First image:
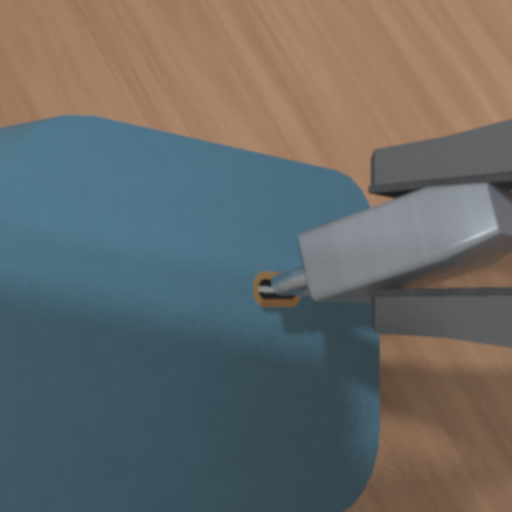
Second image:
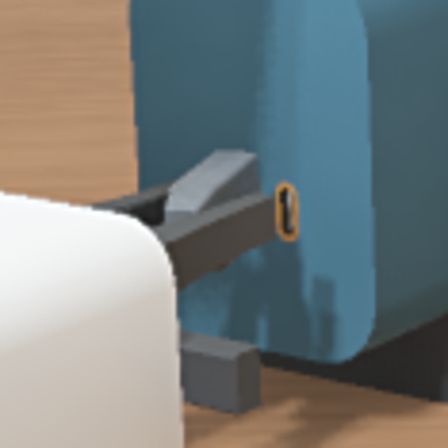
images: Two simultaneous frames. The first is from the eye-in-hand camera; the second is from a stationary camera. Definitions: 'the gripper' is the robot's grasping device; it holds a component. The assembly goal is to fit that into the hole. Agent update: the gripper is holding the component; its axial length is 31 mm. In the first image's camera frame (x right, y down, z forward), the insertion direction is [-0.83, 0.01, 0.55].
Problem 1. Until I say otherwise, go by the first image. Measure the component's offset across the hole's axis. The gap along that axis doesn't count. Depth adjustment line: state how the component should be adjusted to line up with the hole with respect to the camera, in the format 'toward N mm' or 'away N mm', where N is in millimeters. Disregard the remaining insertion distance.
away 7.9 mm
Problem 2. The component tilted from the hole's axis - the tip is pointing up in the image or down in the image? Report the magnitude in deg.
down, 15°
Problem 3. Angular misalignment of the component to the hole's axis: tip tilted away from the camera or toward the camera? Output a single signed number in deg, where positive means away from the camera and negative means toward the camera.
-5
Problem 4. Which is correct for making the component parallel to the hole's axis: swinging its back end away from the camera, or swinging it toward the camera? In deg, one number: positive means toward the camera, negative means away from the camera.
5
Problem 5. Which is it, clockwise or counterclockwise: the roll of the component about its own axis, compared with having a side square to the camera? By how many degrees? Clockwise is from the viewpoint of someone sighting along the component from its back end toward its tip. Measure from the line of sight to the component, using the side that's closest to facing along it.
clockwise, 12°
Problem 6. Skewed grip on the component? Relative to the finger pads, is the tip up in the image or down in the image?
down
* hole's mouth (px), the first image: [277, 289]
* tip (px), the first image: [289, 286]
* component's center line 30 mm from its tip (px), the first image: [504, 213]
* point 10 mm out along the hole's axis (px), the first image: [335, 288]
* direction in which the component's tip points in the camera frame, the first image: [-0.84, 0.26, 0.47]
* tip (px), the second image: [256, 179]
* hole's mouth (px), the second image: [287, 212]
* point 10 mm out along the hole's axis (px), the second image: [251, 225]
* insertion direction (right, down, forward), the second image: [0.66, -0.30, 0.69]
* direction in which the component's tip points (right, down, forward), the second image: [0.44, -0.41, 0.80]
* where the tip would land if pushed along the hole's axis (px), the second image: [286, 168]
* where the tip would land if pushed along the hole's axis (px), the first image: [240, 287]
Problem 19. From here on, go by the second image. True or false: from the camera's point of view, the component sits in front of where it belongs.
True
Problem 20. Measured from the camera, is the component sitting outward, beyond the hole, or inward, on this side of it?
Inward
